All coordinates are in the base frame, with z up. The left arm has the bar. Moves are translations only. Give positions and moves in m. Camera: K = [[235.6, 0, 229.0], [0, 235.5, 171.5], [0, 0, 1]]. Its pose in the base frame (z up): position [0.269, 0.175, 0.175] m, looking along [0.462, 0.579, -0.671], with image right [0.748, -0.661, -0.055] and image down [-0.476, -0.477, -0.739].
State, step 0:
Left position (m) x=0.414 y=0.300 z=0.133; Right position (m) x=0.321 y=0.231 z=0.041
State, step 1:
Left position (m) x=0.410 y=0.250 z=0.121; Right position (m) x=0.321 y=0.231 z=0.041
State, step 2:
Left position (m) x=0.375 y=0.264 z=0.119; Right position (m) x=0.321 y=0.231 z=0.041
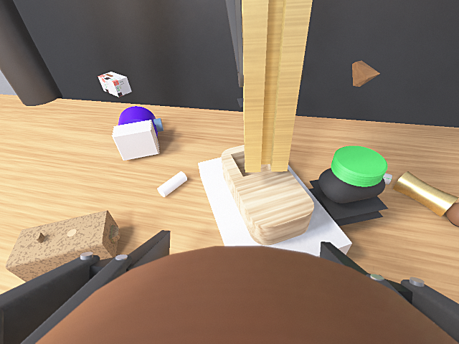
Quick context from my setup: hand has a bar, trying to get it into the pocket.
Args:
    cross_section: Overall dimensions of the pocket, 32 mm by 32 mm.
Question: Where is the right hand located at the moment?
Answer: x=0.321 y=0.231 z=0.041
